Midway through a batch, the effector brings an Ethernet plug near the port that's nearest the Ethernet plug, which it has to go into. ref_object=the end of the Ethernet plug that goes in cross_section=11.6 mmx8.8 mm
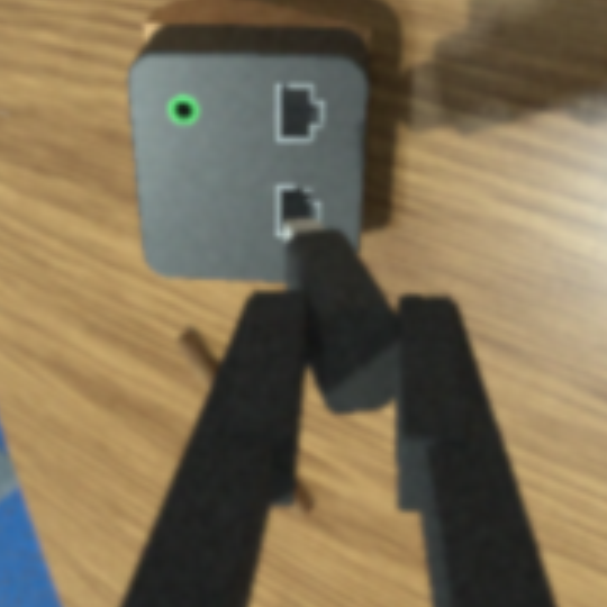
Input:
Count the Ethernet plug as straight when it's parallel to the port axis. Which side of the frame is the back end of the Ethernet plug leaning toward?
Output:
Right
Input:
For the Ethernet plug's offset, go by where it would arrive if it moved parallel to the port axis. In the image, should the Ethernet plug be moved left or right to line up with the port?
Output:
Left
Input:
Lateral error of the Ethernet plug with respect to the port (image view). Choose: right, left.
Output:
Right
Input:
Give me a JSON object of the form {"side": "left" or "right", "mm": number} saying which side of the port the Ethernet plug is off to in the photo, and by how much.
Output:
{"side": "right", "mm": 3}
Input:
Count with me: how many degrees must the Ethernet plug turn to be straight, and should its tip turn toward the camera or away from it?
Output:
13 degrees, toward the camera.
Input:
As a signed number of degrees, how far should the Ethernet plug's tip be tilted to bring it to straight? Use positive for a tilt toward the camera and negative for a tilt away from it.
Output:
+13°
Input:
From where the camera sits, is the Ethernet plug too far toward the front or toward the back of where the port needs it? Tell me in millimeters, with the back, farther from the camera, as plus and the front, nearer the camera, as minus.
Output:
-7 mm
